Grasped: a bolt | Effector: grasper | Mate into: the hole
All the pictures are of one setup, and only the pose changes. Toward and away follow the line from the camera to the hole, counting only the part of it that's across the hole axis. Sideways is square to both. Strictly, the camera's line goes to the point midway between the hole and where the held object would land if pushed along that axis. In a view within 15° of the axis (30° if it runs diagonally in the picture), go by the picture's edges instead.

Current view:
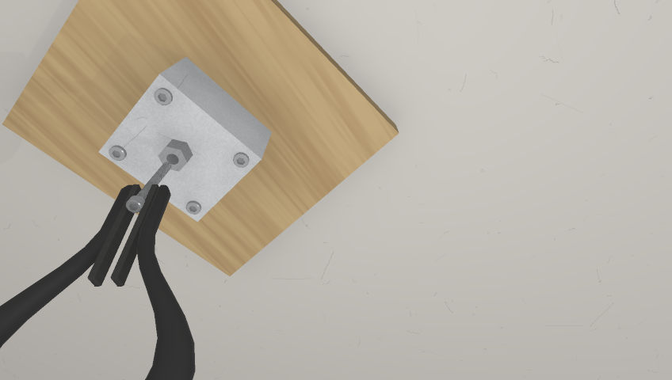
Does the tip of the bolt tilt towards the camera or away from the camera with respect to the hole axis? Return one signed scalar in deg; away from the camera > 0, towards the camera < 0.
0
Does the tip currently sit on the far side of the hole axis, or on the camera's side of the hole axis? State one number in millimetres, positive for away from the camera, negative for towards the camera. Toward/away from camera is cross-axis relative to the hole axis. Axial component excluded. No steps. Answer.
0
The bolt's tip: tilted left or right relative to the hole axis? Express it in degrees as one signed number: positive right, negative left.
0
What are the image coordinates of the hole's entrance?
[172, 159]
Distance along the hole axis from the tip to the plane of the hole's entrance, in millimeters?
5 mm

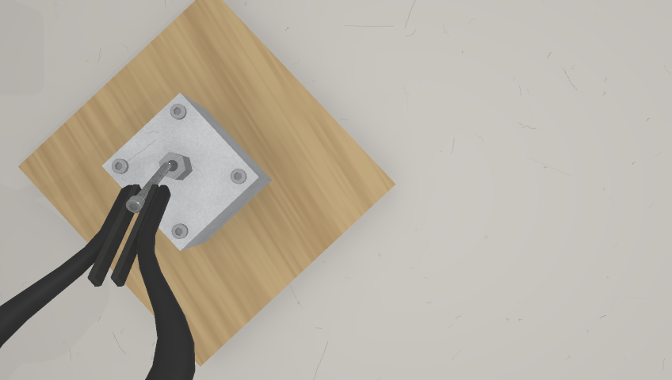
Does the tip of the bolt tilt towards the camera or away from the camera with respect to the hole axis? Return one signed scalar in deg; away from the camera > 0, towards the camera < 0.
+7
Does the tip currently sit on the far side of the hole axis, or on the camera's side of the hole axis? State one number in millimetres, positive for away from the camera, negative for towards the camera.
-2
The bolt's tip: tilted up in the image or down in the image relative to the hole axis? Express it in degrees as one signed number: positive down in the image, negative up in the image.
-31
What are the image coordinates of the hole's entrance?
[172, 165]
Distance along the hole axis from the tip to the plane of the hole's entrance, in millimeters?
7 mm

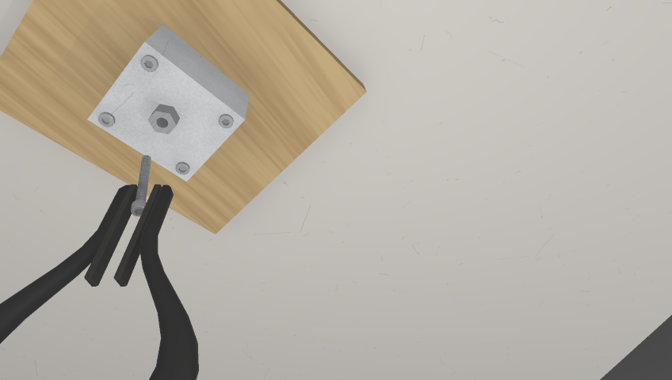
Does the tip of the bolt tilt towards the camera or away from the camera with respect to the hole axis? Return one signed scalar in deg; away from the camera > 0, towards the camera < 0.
0
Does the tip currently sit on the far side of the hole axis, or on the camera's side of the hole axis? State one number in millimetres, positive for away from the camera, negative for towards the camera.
+2
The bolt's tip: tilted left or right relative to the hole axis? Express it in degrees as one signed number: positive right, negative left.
-11
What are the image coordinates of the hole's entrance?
[162, 122]
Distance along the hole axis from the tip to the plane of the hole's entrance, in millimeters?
24 mm

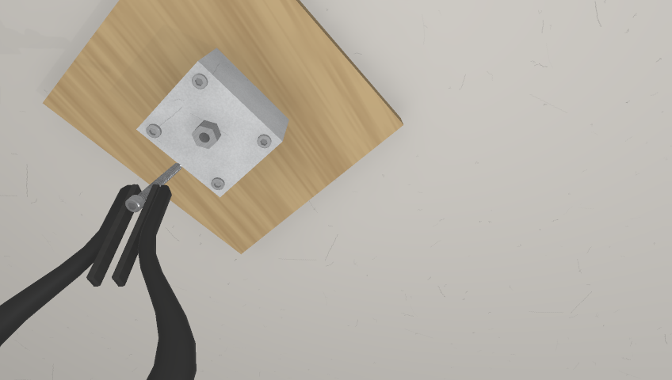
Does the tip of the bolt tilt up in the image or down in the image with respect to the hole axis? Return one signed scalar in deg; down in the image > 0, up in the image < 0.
0
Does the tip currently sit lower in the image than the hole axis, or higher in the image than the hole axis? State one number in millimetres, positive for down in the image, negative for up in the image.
0
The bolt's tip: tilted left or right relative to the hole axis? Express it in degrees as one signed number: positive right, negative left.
+9
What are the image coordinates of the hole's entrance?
[204, 137]
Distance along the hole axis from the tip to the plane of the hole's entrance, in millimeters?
26 mm

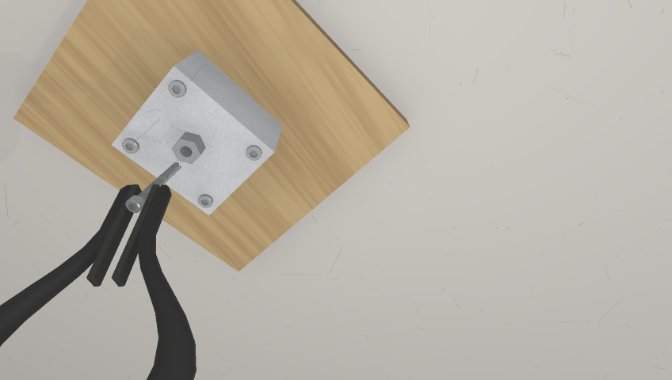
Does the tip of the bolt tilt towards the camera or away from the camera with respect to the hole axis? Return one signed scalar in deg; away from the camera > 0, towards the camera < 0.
-6
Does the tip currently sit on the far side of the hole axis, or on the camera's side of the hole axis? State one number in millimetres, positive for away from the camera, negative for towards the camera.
+3
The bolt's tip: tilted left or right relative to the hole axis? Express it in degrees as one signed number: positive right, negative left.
+6
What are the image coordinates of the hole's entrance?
[186, 151]
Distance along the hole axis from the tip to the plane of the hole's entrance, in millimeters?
7 mm

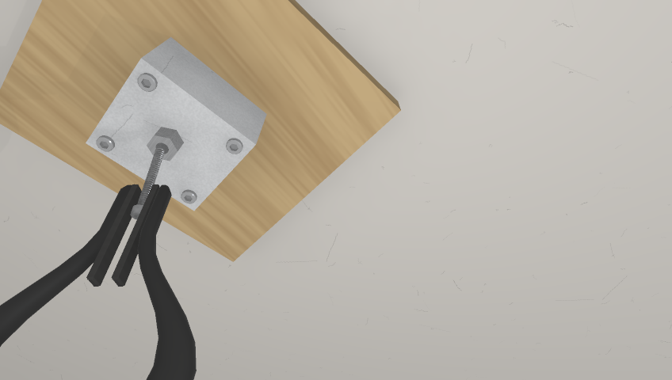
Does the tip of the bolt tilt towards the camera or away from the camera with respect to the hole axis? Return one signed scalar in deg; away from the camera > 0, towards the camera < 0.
-13
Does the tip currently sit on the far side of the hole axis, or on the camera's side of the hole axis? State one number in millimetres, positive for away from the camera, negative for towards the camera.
0
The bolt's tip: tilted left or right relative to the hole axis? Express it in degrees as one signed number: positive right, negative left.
-14
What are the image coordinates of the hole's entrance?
[162, 148]
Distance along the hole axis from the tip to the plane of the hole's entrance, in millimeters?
2 mm

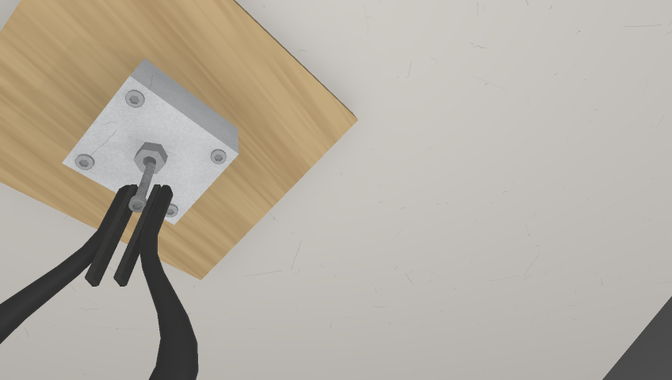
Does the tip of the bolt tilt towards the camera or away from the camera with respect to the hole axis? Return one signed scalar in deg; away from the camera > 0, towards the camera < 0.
+1
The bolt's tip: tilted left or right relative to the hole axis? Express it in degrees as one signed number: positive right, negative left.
-1
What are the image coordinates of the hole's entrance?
[149, 162]
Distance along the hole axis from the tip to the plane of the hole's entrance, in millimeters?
3 mm

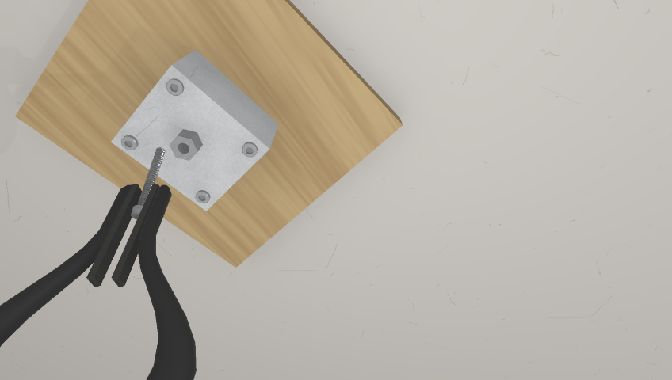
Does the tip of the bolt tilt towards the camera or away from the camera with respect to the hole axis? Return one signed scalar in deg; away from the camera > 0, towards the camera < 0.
-17
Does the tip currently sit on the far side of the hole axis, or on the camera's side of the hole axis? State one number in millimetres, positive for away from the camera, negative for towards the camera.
-1
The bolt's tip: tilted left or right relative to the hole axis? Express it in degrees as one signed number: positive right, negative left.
-17
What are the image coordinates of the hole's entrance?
[183, 148]
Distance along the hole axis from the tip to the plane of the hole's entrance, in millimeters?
12 mm
